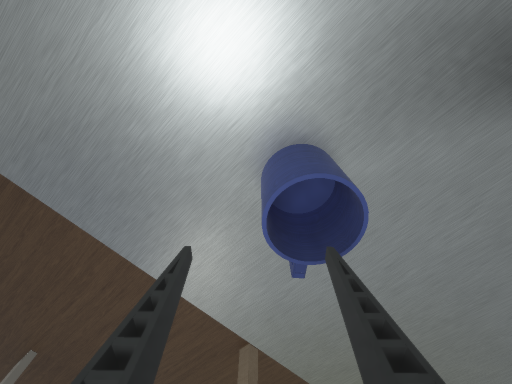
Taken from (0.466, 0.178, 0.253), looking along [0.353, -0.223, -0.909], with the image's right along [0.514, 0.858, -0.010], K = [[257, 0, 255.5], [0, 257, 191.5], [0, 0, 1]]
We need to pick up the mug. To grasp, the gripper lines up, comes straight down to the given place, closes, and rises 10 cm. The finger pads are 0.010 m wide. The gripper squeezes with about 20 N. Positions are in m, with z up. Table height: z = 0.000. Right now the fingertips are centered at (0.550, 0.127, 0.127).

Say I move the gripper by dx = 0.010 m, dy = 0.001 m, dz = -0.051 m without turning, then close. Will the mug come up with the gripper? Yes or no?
Yes
